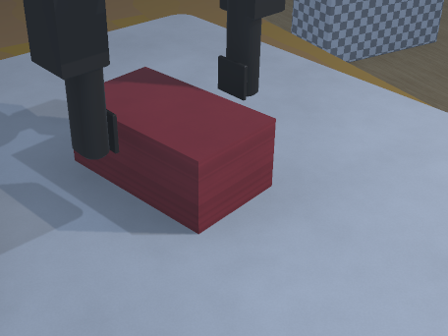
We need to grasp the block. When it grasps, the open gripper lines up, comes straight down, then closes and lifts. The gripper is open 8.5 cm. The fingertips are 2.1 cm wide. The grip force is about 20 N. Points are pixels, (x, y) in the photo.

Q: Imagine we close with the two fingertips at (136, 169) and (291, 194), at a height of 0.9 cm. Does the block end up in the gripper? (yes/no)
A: no
